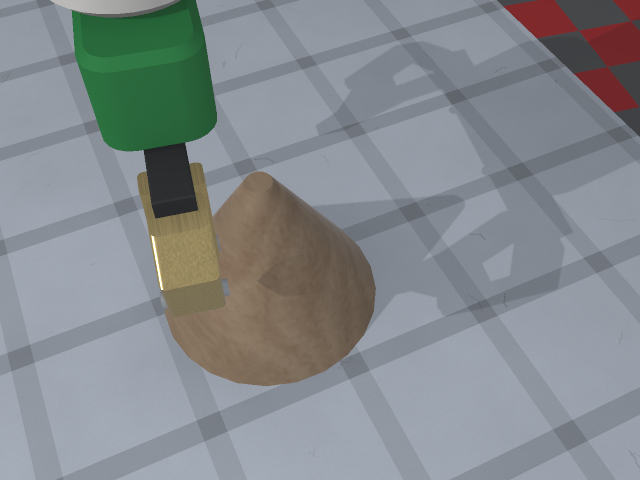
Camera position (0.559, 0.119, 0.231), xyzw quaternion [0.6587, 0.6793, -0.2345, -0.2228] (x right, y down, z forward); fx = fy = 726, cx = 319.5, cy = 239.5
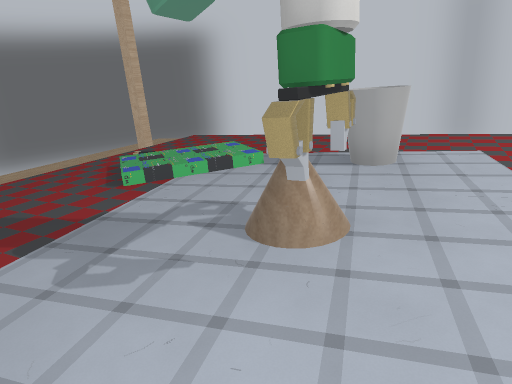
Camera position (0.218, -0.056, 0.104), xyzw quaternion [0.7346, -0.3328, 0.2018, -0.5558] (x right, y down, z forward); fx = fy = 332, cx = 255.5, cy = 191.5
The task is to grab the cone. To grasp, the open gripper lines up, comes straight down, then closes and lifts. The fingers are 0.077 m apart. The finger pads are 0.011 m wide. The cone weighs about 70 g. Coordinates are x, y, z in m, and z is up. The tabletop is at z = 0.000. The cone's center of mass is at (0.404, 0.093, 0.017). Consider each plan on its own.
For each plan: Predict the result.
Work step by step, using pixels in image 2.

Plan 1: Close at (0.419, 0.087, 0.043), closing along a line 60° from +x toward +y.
Open fingertips: (294, 157) and (339, 178)
Their height above the table: 0.043 m
Way in: clear.
The fingers overlap it by 0.006 m from their tips.
They meet a corner or a slope.
That's too steep for friction to hold.
Answer: It slips out as the fingers close.

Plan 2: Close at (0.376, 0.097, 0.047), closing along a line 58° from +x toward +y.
Open fingertips: (250, 163) and (280, 189)
Their height above the table: 0.047 m
Way in: clear.
Between the pads: nothing. They close 0.009 m to the side of it.
Answer: The fingers miss it, and close on air.
